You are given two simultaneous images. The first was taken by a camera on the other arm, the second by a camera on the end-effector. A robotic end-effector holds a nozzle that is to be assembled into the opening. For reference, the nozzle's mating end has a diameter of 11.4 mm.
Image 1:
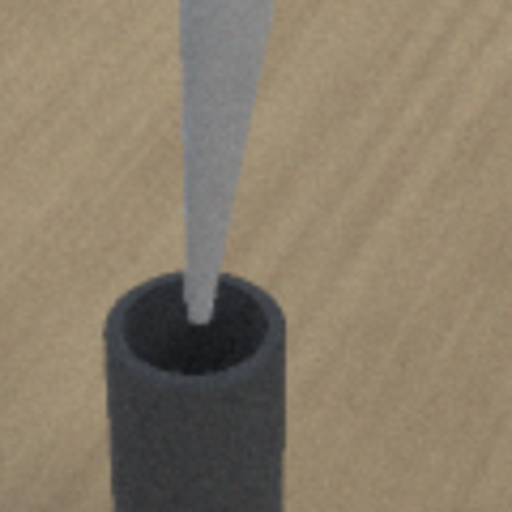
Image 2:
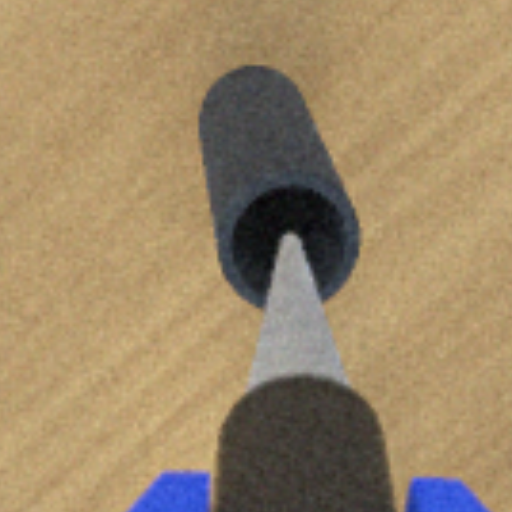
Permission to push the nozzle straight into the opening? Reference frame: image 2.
Not yet. Swing the nozzle's tail end 5° right, pivoting on its leading end. Then slide it straight in.
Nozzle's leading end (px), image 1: (198,316)
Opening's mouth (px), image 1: (194,325)
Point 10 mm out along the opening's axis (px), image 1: (193,243)
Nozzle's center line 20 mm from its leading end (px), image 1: (214,143)
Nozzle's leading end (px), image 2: (290,243)
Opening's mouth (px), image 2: (289,245)
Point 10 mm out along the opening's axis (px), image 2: (298,274)
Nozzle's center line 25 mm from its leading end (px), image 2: (294,324)
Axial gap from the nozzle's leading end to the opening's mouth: 1.8 mm
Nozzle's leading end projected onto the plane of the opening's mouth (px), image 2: (289,238)
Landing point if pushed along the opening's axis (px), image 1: (199,330)

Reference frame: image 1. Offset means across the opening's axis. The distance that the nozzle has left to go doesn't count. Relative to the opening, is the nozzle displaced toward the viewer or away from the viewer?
Toward the viewer
